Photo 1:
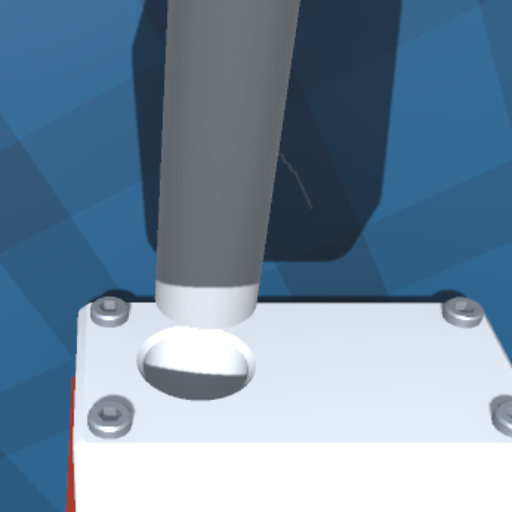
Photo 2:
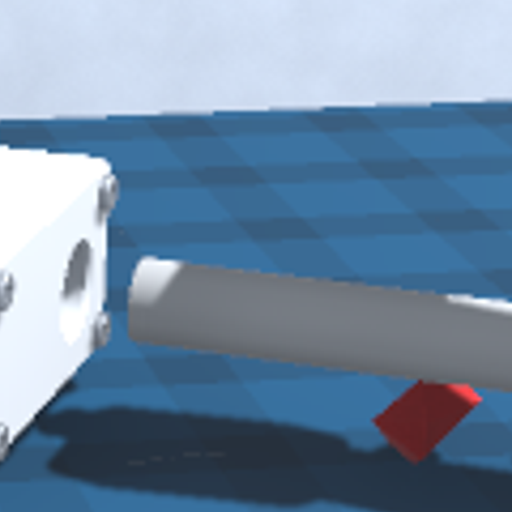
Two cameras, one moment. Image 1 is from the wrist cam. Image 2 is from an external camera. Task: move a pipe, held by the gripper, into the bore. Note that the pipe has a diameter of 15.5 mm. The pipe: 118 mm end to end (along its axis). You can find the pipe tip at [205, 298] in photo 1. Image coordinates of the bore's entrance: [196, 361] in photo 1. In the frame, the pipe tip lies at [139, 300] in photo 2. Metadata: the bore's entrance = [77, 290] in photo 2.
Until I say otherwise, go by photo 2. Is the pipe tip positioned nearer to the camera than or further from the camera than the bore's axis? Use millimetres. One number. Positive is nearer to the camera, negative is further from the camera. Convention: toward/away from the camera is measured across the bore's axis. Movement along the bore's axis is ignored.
0.6
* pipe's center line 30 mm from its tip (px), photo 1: [223, 106]
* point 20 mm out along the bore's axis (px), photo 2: [181, 304]
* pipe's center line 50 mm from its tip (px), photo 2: [411, 334]
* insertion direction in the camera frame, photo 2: [-0.92, -0.17, 0.36]
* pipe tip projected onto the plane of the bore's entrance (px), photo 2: [76, 292]
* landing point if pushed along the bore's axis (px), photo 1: [199, 360]
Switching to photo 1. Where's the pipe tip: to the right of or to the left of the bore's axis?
right
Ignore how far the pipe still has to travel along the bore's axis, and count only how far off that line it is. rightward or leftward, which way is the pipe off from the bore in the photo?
rightward
